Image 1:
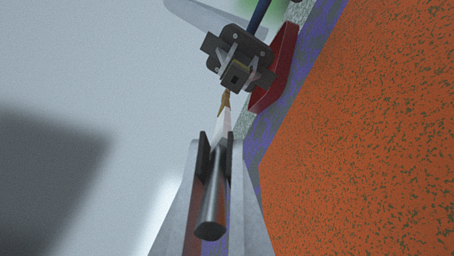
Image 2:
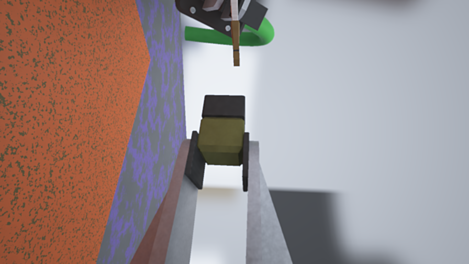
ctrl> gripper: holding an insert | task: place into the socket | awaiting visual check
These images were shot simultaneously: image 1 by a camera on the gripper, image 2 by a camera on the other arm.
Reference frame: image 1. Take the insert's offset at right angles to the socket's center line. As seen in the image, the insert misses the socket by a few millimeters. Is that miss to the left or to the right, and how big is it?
To the left, 3.2 mm
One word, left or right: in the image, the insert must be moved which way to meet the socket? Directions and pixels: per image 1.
right
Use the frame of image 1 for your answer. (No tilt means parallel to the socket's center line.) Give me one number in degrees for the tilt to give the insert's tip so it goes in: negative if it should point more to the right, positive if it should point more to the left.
-4°
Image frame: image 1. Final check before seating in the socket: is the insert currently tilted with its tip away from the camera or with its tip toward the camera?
It is tilted with its tip 2° toward the camera.
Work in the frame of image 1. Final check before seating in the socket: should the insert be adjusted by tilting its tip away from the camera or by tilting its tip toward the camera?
It should be adjusted by tilting its tip 2° away from the camera.
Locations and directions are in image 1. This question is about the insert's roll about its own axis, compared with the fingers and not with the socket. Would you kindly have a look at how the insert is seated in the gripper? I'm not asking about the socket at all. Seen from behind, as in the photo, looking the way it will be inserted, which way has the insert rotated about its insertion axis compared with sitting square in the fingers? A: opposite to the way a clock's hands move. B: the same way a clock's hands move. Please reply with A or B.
B
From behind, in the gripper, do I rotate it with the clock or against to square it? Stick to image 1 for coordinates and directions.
against
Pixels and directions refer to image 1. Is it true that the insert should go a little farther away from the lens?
No
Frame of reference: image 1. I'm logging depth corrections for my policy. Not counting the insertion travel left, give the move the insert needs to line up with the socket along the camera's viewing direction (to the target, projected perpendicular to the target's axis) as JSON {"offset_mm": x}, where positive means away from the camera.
{"offset_mm": -1.2}
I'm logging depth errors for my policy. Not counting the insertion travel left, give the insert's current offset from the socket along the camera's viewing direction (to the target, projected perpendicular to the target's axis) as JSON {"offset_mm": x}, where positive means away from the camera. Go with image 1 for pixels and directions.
{"offset_mm": 1.2}
